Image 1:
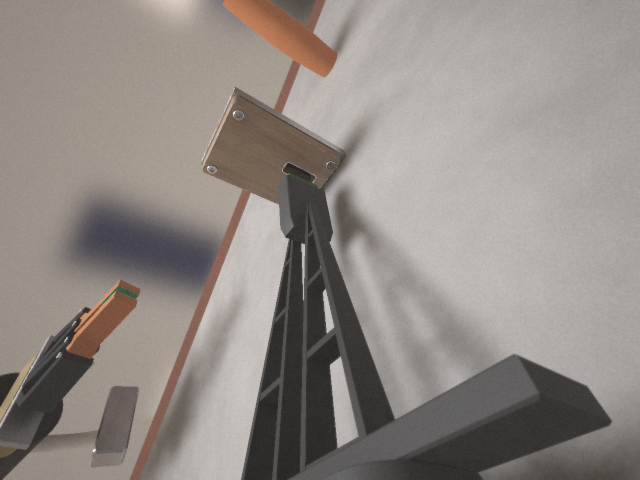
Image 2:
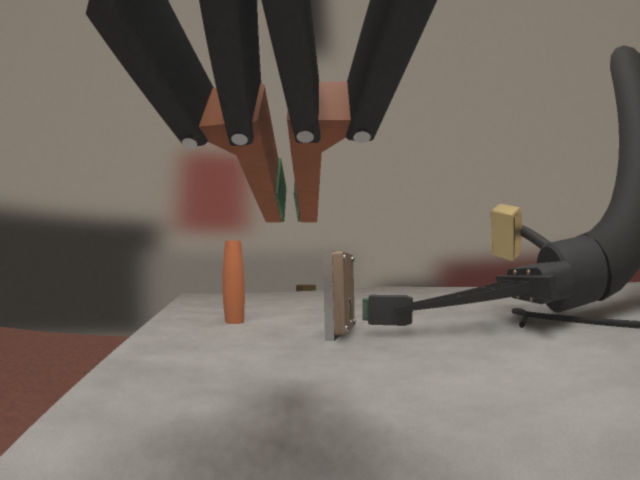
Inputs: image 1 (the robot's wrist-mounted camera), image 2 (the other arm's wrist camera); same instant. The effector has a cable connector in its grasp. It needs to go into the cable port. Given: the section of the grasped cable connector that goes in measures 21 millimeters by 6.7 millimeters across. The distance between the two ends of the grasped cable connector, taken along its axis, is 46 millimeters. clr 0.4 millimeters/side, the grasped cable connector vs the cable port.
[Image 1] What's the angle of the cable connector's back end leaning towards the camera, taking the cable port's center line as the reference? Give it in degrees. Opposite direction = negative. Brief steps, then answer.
Tip at [301, 182]
20 mm back along its center line: [303, 204]
If it were straight, that would be at [303, 202]
The difference has a component of 2.1 px away from the camera
At about 1.39 px/mm, that's 2.1 / 1.39 = 1.5 mm
Its back end leans asin(1.5 / 20) = 4° that way, so its tip points towards the camera
So: -4
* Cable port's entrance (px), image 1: [299, 173]
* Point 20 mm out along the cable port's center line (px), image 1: [302, 192]
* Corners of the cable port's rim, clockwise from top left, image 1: [287, 162], [316, 176], [310, 185], [281, 171]
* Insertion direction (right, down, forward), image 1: [-0.12, -0.69, 0.71]
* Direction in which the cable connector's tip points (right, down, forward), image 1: [-0.12, -0.75, 0.65]
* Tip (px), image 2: [363, 309]
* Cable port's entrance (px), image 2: [350, 310]
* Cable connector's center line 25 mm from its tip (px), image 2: [389, 310]
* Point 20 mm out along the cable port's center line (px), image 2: [371, 309]
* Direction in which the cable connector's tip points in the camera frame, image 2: [-0.94, 0.02, 0.34]
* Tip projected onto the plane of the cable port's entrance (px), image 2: [350, 309]
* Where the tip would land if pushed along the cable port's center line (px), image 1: [299, 172]
